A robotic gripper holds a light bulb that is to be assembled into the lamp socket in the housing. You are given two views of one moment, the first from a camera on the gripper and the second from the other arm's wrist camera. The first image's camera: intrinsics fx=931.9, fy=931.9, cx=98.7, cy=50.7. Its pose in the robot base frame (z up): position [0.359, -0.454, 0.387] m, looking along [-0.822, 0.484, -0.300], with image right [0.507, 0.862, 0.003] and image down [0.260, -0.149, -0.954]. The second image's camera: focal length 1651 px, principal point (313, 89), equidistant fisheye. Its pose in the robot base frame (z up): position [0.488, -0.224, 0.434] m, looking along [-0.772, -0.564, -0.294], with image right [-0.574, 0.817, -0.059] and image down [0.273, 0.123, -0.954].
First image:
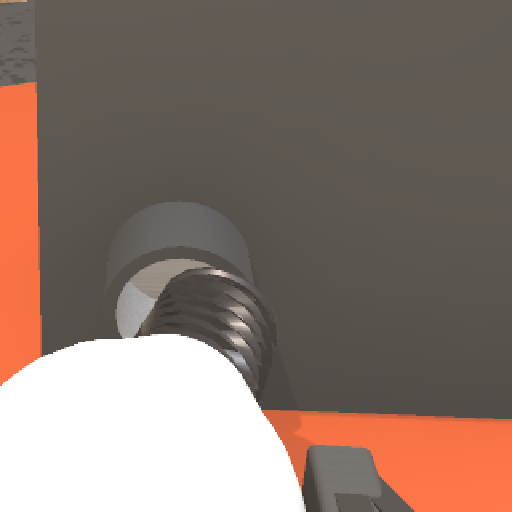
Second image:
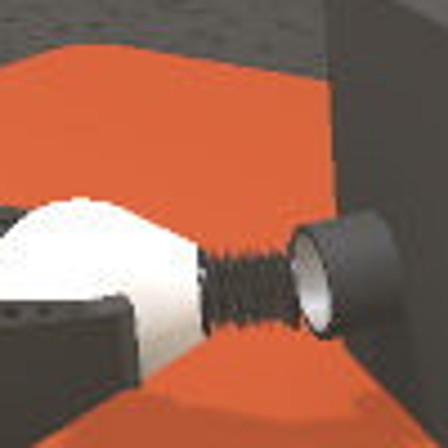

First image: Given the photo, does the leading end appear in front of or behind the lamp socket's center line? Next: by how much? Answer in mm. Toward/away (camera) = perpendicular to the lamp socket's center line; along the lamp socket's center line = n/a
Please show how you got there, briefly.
The first image: leading end at (217, 321), lamp socket at (180, 315)
The second image: leading end at (296, 285), lamp socket at (311, 283)
Let g be the gap along the axis, d the offset away from the first image's camera, and s the offset to the right in the first image
s ≈ 5.0 mm
In the first image it looks 0.8 mm out along the axis: 0.55 g + 0.84 d - 0.03 s = 0.8
In the second image it looks 2.6 mm out along the axis: 0.95 g + 0.1 d - 0.29 s = 2.6
Solving: g = 4.5 mm, d = -1.8 mm
=> In front, 1.8 mm
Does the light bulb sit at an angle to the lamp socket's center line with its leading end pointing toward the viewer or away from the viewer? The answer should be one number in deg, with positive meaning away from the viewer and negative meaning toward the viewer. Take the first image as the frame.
+2
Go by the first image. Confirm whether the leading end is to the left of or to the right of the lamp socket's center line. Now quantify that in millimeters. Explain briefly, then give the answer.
Leading end at (217, 321), lamp socket at (180, 315)
Gap along the axis ≈ 4.4 mm
Pushed straight in, it lands at (215, 302)
Its miss has a component of 36.4 px to the right
Scale that way ≈ 7.27 px/mm
Offset = 36.4 / 7.27 = 5.0 mm
=> Right, 5.0 mm
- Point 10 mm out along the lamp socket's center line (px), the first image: (182, 360)
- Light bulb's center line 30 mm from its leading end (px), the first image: (146, 474)
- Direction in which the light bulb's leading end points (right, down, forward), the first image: [0.36, -0.28, 0.89]
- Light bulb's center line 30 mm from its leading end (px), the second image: (127, 297)
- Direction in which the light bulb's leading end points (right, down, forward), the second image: [1.00, -0.07, 0.04]
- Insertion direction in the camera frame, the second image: [0.93, -0.16, 0.33]
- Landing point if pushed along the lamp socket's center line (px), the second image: (320, 280)
